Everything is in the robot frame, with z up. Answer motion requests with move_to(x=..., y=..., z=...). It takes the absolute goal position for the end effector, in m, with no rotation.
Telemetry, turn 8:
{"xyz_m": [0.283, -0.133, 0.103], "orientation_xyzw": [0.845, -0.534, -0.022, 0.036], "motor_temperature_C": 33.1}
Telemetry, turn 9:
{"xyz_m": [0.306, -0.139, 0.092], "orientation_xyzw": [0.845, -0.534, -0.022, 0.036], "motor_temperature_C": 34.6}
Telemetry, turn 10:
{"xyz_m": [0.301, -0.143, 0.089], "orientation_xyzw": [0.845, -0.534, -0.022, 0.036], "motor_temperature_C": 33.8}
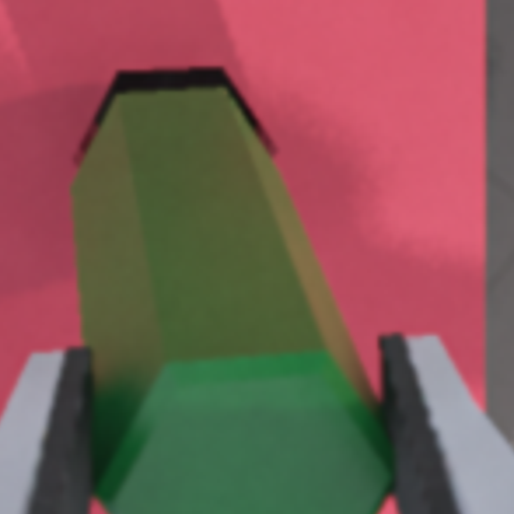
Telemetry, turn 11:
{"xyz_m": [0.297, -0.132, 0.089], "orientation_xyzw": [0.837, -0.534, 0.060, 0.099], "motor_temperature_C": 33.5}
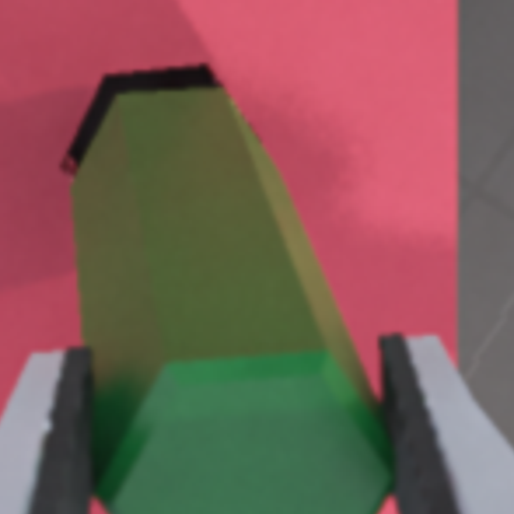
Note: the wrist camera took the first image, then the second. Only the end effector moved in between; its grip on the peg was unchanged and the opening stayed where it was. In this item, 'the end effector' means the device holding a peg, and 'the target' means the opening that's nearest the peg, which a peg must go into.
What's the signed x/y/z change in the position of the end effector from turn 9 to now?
[-0.009, 0.007, -0.003]

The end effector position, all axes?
[0.297, -0.132, 0.089]

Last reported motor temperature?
33.5 C
